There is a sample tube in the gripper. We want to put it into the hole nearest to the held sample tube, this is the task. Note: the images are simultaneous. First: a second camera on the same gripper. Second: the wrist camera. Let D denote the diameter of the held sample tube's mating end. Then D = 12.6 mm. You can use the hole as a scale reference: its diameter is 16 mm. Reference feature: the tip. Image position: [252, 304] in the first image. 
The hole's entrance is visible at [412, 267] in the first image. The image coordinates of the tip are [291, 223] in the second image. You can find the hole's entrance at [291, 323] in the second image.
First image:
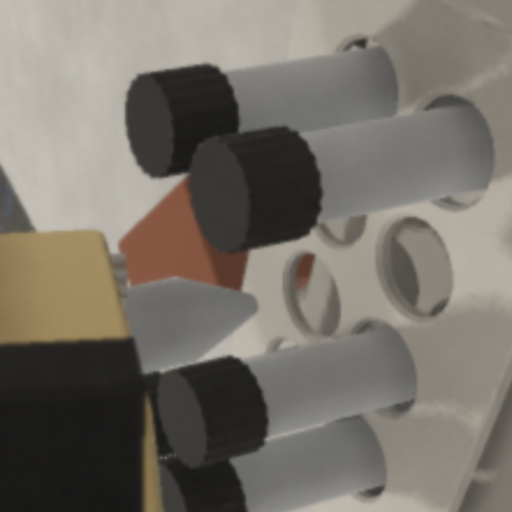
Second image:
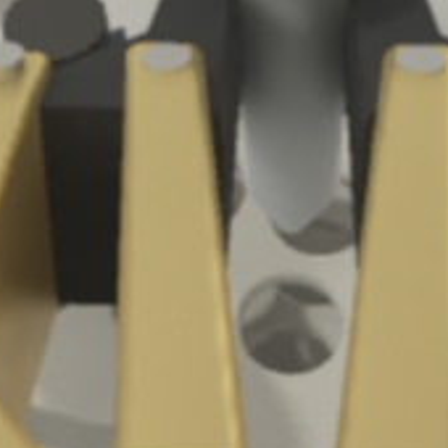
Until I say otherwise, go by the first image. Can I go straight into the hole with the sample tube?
Yes. It's lined up and straight, so slide it straight in.
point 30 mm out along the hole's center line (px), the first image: [240, 306]
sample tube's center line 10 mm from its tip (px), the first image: [191, 317]
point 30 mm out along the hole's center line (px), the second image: [291, 215]
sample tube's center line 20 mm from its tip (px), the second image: [292, 137]
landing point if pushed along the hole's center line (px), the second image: [290, 323]
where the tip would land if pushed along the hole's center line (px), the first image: [411, 268]

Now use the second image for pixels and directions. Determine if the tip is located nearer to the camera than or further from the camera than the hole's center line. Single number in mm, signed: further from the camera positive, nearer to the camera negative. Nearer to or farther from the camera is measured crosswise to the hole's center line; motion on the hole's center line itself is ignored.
0.0
